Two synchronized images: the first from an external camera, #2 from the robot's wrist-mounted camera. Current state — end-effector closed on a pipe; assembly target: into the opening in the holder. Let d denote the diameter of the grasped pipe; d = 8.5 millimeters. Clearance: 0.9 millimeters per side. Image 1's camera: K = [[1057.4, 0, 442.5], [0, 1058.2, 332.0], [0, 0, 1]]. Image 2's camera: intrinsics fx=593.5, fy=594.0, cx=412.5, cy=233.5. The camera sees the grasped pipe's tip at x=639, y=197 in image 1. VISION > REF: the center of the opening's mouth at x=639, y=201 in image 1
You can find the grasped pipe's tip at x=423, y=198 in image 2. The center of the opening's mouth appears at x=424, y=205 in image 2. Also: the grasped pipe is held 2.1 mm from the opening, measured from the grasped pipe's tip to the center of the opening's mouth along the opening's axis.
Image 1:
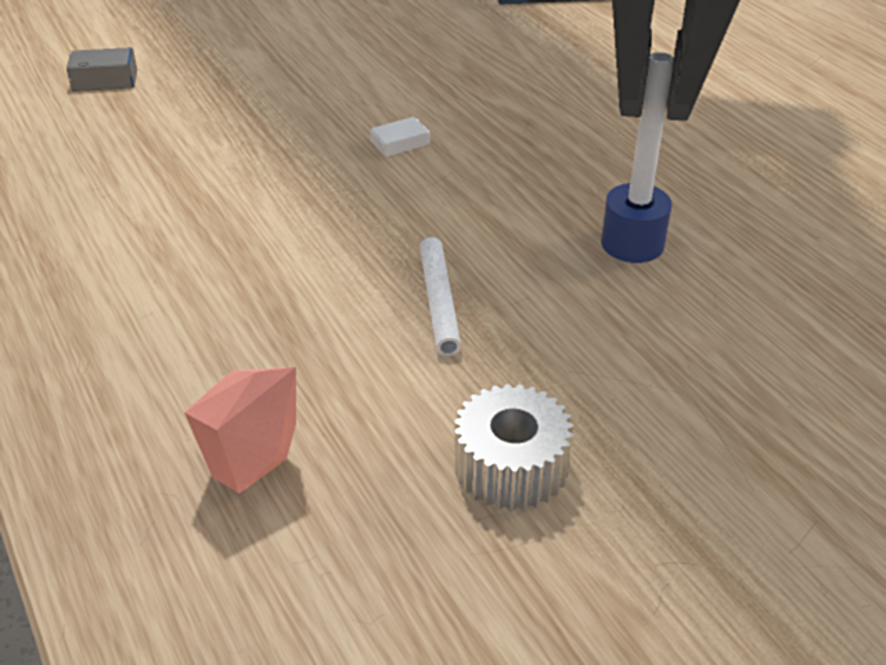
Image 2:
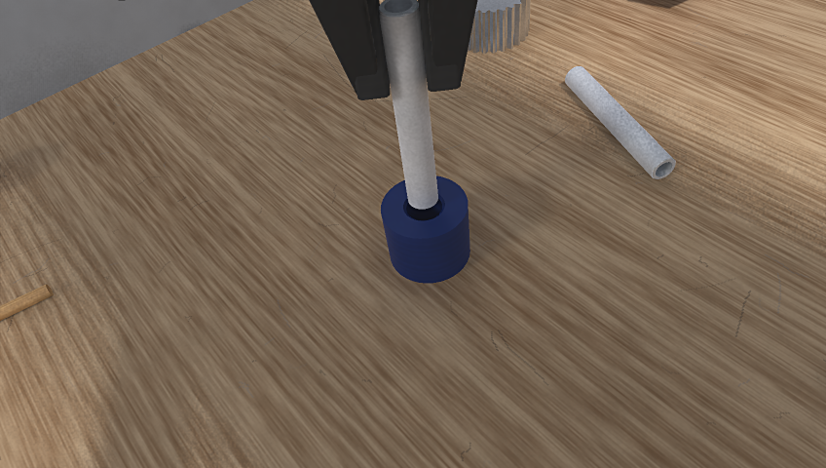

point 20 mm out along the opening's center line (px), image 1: x=646, y=155
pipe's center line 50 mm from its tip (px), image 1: x=658, y=75
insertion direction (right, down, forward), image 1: [0.00, 0.75, 0.67]
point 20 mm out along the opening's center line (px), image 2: x=417, y=150
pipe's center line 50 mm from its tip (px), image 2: x=402, y=35
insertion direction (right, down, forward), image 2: [0.10, 0.66, 0.75]
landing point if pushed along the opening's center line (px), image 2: x=423, y=203
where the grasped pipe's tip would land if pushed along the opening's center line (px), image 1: x=639, y=202
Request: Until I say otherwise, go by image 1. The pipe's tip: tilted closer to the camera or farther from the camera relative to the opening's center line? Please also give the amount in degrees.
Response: closer, 0.4 degrees
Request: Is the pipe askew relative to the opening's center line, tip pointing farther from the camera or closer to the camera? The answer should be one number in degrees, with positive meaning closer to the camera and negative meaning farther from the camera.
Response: +0.4
